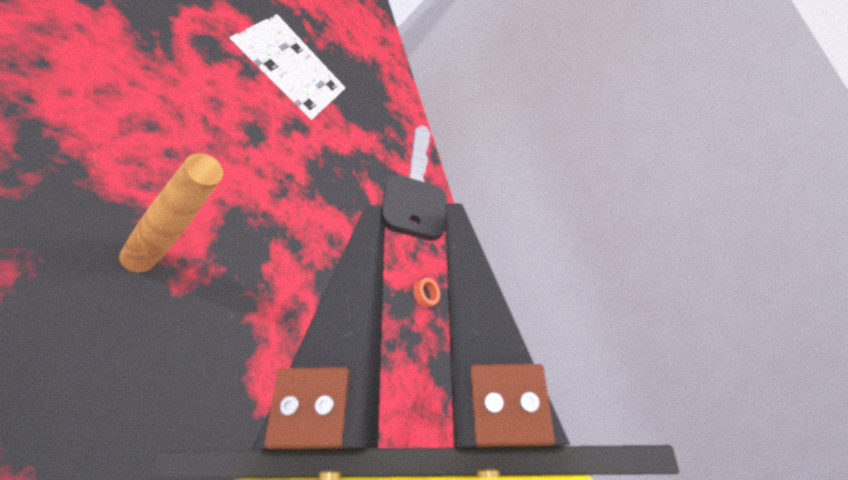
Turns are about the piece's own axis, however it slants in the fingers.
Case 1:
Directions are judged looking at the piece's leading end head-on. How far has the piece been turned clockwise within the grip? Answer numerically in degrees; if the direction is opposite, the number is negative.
-21.8

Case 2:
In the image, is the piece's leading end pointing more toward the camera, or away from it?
away

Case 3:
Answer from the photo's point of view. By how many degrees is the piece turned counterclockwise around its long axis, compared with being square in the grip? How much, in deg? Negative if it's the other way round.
-21.8

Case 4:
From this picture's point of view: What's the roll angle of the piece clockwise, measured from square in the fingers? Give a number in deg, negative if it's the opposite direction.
21.8
